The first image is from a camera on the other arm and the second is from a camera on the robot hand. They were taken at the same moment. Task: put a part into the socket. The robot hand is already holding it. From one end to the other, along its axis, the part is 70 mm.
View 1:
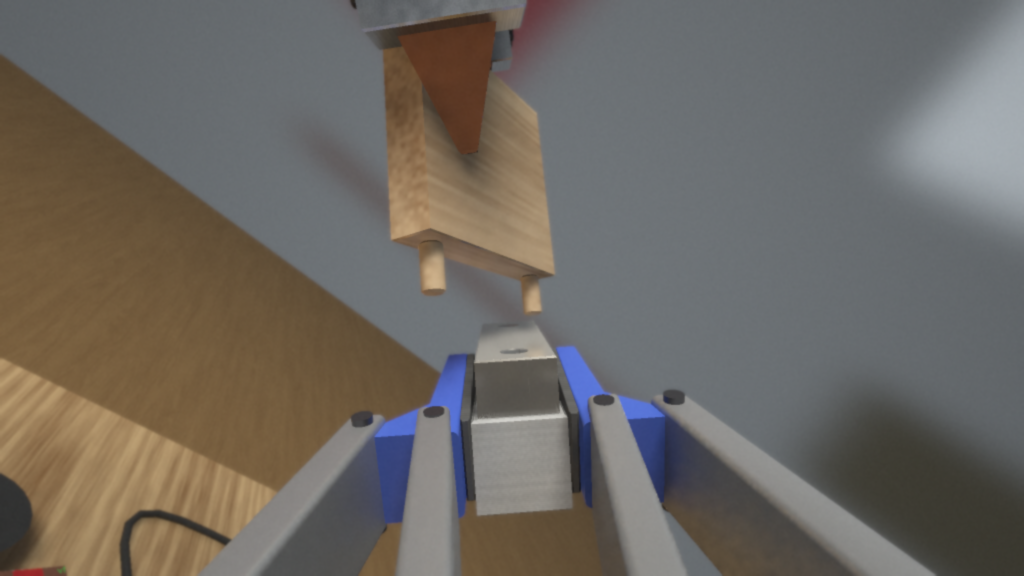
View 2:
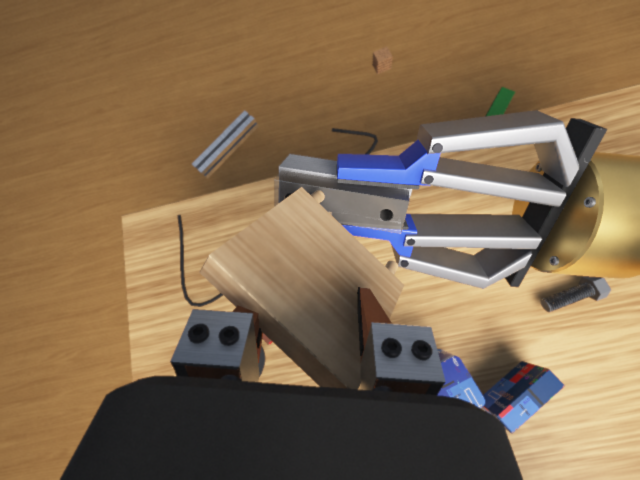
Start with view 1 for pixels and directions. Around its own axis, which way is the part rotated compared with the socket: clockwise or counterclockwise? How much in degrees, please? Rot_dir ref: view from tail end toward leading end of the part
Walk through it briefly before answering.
Across its leading end, its midline runs from [482, 307] to [499, 304]
Matched to the socket, that would run from [480, 306] to [500, 304]
So it's rolled about 31° clockwise
Answer: Clockwise, 31 degrees

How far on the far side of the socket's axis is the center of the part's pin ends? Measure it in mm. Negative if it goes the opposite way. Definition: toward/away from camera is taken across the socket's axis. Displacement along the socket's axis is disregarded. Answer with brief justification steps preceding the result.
View 1: leading end at [490, 305], socket at [510, 336]
View 2: leading end at [356, 230], socket at [337, 207]
Let g be the gap along the axis, d the offset away from view 1's camera, and s the offset to the right in view 1
s ≈ -5.0 mm
In view 1 it looks 8.4 mm out along the axis: 0.99 g + 0.15 d = 8.4
In view 2 it looks 11.8 mm across the axis (right is positive): -0.99 d - 0.17 s = 11.8
Solving: g = 10.2 mm, d = -11.1 mm
Answer: -11.1

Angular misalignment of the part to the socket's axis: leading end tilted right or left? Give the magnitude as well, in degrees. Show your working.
Leading end at [490, 305]
30 mm back along its center line: [481, 199]
If it were straight, that would be at [483, 191]
The difference has a component of 2.8 px left
At about 3.71 px/mm, that's 2.8 / 3.71 = 0.8 mm
Its tail end leans asin(0.8 / 30) = 2° that way, so its leading end points right
Answer: Right, 2 degrees

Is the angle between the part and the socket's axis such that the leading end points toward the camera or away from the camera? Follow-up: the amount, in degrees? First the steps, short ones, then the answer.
If it were straight, the part would be seen about 85° from end-on
It's seen about 101° from end-on
Its tail end leans 101 - 85 = 16° away from the camera, so its leading end points toward the camera
Answer: Toward, 16 degrees

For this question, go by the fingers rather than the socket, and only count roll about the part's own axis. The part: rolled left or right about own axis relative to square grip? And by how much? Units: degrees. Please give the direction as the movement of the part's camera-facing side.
Left, 31 degrees
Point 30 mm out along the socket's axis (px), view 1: [504, 231]
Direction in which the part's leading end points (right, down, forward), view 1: [0.09, 0.97, -0.21]
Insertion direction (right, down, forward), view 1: [0.06, 1.00, 0.06]
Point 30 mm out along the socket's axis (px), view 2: [327, 239]
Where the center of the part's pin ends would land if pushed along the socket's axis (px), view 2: [358, 219]
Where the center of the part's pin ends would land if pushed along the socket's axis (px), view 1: [493, 343]

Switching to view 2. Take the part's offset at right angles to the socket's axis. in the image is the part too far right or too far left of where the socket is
too far right

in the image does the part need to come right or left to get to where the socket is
left
